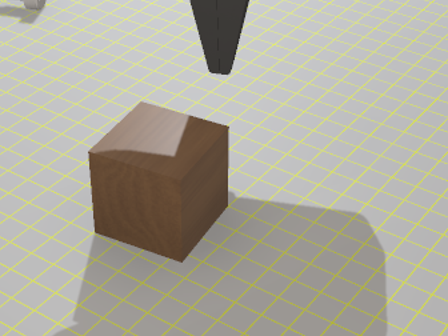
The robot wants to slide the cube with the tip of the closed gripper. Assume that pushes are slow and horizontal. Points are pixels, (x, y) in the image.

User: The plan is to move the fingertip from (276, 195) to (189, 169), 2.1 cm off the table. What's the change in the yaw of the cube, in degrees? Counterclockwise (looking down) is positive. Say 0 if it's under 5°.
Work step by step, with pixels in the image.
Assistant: In the image, it goes mostly left.
The center of mass is at (161, 180).
The push's line passes above the center of mass.
Pushing left, above the center of mass, turns it counterclockwise.
Answer: 31
